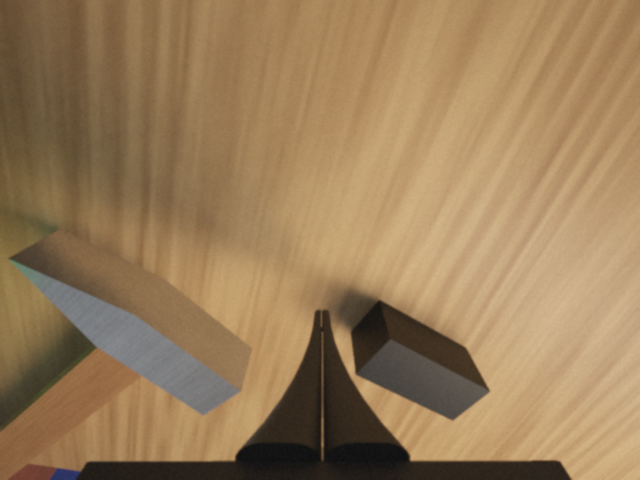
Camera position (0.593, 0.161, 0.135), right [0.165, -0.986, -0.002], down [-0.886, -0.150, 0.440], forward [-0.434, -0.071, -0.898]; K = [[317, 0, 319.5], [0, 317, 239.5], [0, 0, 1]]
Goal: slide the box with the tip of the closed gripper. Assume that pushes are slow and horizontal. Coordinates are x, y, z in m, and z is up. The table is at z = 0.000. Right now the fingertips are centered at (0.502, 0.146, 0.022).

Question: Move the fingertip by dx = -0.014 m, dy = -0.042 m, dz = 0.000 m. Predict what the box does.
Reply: It slides, and turns clockwise by about 10° (seen from above).

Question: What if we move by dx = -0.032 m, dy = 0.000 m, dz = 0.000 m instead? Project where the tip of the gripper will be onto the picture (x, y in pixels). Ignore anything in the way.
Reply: (311, 362)

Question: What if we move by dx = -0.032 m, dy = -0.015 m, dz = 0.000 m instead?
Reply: (340, 367)

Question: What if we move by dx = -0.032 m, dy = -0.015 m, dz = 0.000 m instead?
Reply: (340, 366)

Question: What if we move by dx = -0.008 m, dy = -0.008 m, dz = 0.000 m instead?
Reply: (336, 329)

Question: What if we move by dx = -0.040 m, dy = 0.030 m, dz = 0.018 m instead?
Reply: (239, 400)
